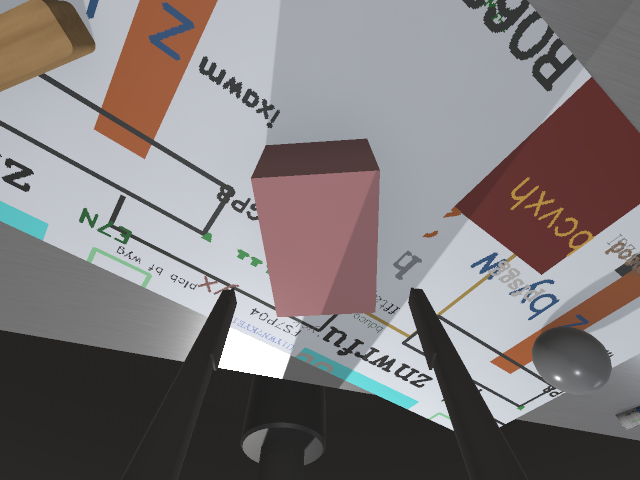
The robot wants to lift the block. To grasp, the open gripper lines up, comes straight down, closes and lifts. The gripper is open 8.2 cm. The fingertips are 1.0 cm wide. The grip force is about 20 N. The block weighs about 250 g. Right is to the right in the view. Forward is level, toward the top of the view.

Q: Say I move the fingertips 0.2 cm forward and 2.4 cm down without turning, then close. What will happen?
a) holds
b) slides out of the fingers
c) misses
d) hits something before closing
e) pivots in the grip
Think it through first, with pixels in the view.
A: Open fingertips: (244, 261) and (399, 260)
Their height above the table: 5.4 cm
Way in: clear.
Between the pads: nothing. They close 0.3 cm short of it.
Answer: c

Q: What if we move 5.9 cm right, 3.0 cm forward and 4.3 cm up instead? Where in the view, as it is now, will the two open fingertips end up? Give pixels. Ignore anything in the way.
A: (380, 317) and (639, 316)

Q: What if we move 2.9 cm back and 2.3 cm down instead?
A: (250, 307) and (393, 306)

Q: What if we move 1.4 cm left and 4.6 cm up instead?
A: (168, 384) and (397, 383)

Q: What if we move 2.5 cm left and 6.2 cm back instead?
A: (207, 376) and (350, 376)

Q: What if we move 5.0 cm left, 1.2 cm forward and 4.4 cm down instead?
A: (161, 225) and (306, 224)

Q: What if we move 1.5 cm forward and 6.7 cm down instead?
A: (255, 202) and (388, 201)

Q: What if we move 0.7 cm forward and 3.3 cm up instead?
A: (214, 339) and (431, 339)

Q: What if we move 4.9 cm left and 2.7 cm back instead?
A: (148, 335) and (306, 334)
